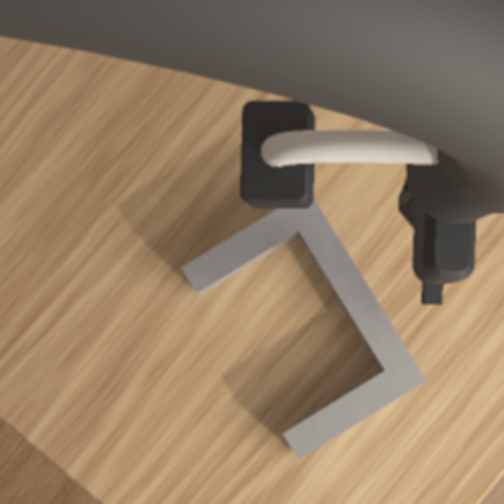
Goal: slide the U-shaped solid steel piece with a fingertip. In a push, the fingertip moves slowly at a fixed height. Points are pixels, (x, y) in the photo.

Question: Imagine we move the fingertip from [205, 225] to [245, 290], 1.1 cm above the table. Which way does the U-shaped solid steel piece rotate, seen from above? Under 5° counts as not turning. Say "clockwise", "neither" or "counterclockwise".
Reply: counterclockwise
